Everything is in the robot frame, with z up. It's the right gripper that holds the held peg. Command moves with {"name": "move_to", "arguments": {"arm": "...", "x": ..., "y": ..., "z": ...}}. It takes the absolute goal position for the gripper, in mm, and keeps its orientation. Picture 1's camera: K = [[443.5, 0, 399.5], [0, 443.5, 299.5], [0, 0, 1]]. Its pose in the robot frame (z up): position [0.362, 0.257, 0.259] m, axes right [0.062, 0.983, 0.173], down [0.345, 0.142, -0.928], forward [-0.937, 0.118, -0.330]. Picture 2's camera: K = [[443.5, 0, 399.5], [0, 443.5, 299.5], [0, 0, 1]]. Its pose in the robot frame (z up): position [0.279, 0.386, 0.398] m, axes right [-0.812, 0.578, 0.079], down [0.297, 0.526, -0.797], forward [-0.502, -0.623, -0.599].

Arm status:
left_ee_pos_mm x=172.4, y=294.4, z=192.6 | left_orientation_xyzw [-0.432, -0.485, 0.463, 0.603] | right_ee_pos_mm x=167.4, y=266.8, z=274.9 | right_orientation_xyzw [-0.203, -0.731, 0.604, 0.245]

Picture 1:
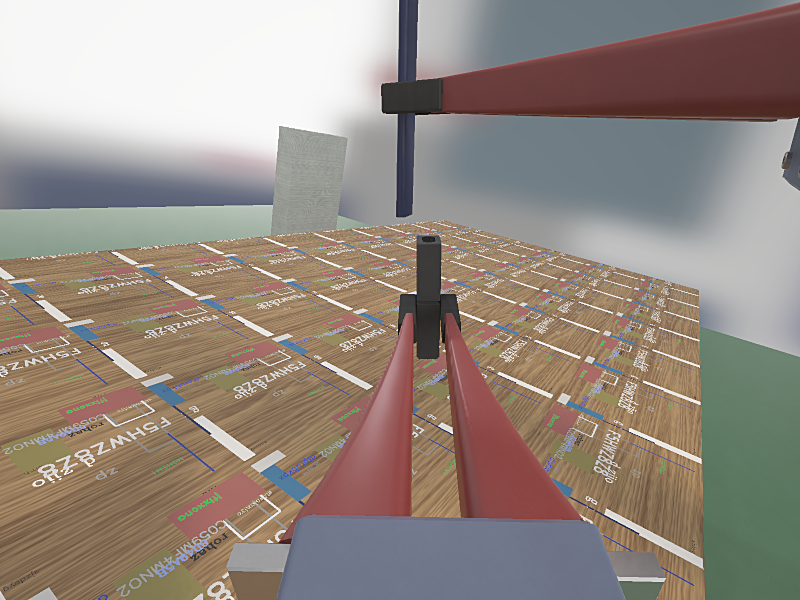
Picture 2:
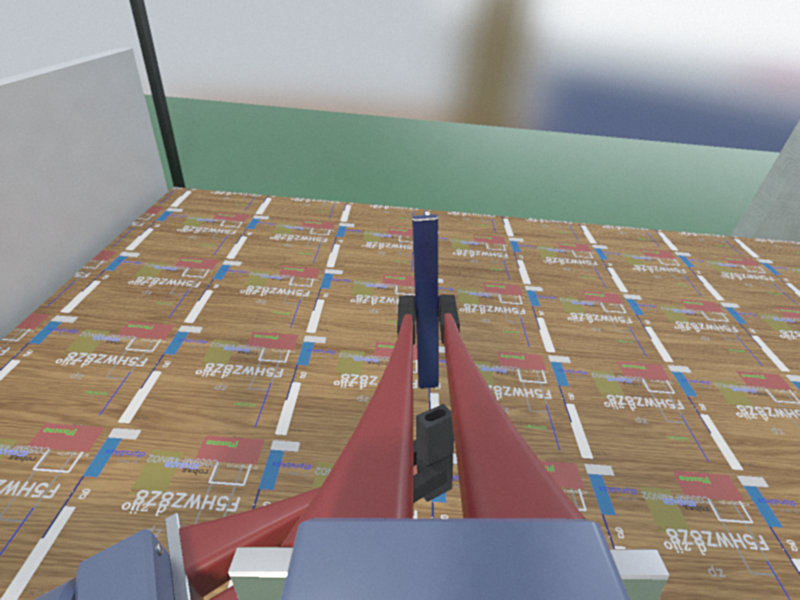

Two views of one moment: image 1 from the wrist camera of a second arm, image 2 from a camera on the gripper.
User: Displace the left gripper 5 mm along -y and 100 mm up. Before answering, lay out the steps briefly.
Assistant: Now at x=172.4, y=294.4, z=192.6
Move by x=0.0, y=-5.0, z=100.0
x: 172.4 + 0.0 = 172.4
y: 294.4 - 5.0 = 289.4
z: 192.6 + 100.0 = 292.6
Answer: {"name": "move_to", "arguments": {"arm": "left", "x": 172.4, "y": 289.4, "z": 292.6}}
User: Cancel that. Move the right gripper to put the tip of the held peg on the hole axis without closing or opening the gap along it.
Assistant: {"name": "move_to", "arguments": {"arm": "right", "x": 171.3, "y": 276.9, "z": 276.8}}
